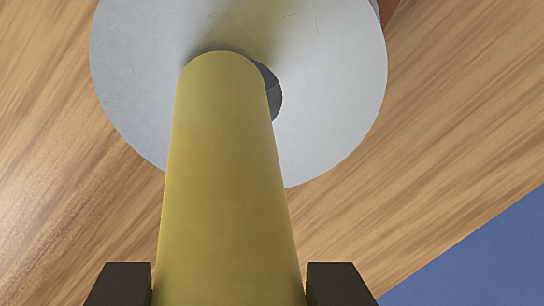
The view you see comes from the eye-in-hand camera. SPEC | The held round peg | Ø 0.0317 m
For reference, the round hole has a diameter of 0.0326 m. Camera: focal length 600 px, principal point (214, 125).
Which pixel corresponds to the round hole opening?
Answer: (237, 96)
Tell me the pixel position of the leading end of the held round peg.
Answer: (220, 90)
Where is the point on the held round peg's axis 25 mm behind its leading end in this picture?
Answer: (221, 123)
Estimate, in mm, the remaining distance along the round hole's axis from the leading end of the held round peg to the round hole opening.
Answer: 2.7 mm
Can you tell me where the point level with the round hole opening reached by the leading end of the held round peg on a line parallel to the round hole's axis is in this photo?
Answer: (221, 86)
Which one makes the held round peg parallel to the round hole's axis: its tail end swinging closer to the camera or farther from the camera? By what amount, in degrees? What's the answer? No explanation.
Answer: 6° farther
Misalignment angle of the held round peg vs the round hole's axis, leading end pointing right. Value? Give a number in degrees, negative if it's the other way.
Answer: -8
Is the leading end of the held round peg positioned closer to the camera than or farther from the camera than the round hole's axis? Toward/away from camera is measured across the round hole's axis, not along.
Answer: Closer
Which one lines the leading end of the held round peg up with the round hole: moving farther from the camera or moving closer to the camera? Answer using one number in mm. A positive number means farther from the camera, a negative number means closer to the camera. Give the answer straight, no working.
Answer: 2.2
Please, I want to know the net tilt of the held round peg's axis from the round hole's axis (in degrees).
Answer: 10
